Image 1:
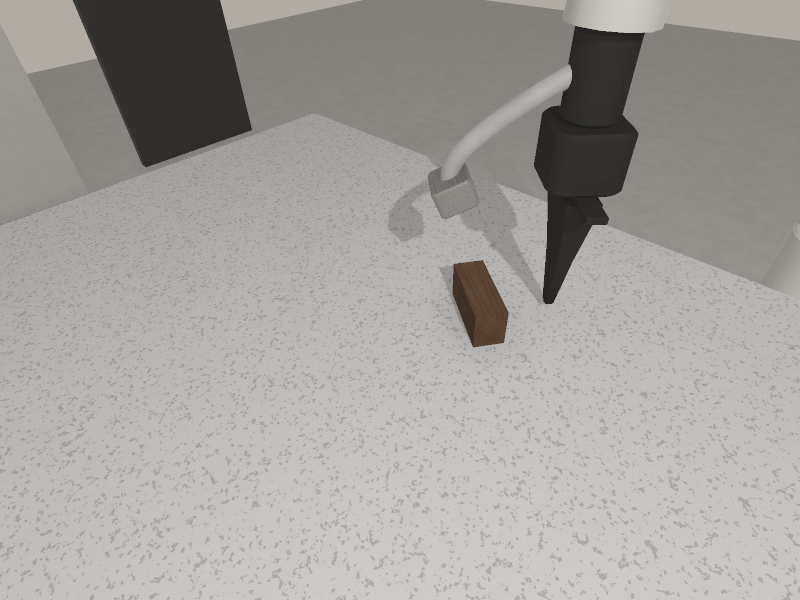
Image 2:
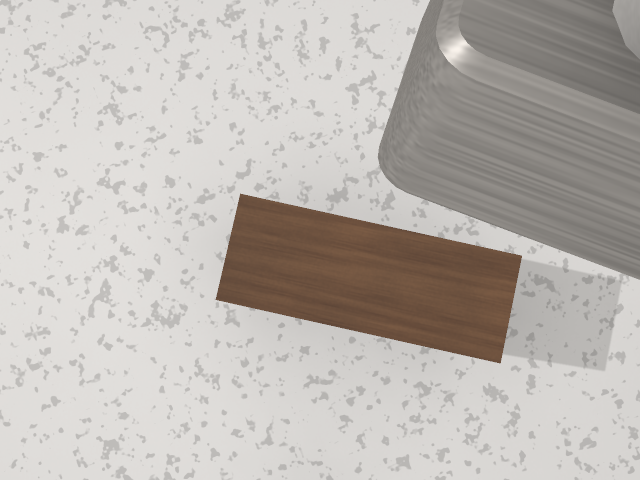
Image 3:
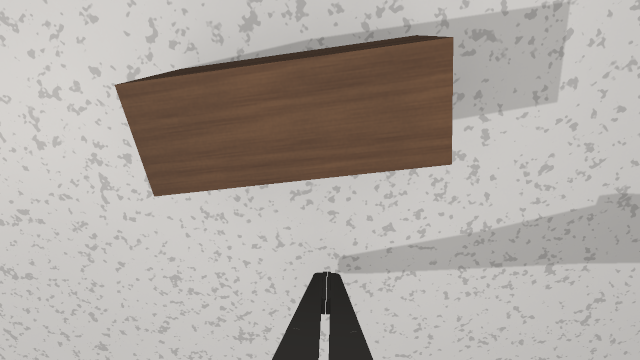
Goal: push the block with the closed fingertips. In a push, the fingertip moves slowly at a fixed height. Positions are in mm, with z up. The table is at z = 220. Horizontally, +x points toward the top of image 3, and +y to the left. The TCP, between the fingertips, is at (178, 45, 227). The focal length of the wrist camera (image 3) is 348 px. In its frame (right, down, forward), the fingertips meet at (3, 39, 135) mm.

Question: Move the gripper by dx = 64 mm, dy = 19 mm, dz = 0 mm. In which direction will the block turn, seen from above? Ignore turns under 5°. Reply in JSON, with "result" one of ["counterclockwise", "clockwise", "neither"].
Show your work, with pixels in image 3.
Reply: The push goes from (326, 279) to (269, 114).
In image 3, it goes mostly up.
The center of mass is at (295, 109). Projected to the push's height, it's at (299, 101).
The push's line passes left of the center of mass.
Pushing up, left of the center of mass, turns it clockwise.
Answer: {"result": "clockwise"}
